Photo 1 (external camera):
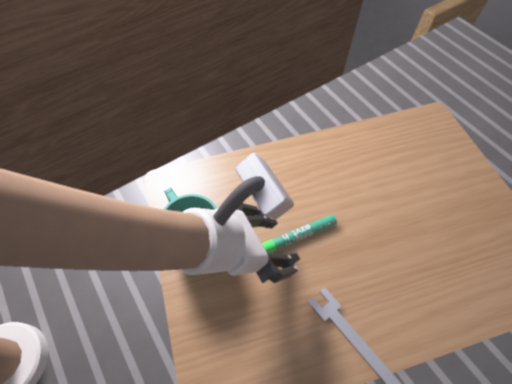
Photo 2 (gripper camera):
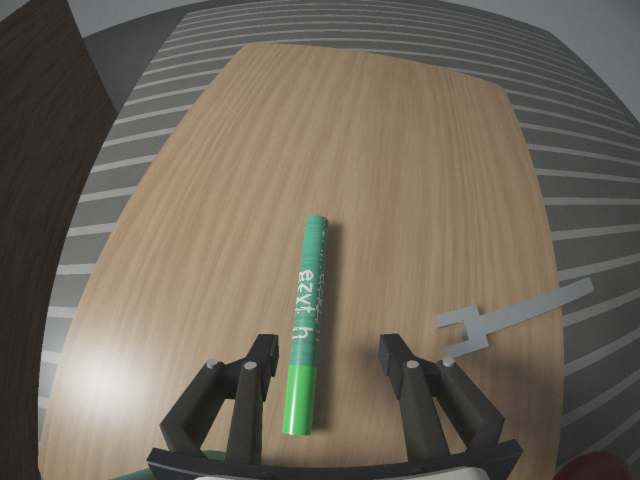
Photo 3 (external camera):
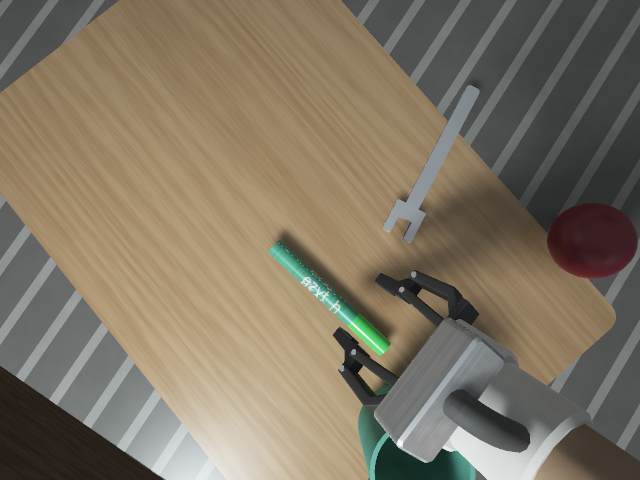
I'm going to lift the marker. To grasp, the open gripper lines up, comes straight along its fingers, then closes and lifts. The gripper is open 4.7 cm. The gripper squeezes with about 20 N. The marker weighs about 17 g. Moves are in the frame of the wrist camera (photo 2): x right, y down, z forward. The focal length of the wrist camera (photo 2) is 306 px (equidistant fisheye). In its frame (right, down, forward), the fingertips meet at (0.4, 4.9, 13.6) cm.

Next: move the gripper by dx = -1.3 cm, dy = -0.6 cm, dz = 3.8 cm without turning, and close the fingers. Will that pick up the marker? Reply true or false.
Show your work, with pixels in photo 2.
Open fingertips: (265, 314) and (346, 315)
Their height above the table: 1.7 cm
Way in: clear.
The fingers overlap it by 0.4 cm from their tips.
They meet a corner or a slope.
That's too steep for friction to hold.
Answer: false

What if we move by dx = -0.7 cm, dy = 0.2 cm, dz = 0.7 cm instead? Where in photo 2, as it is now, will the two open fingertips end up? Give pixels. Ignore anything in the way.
(267, 343) and (362, 344)

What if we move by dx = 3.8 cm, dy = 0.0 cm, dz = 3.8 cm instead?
(352, 324) and (428, 321)

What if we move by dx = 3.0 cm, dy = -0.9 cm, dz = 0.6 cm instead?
(342, 324) and (434, 320)

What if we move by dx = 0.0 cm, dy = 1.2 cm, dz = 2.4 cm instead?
(285, 351) and (369, 350)

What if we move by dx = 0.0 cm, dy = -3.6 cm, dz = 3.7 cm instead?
(286, 262) and (368, 263)
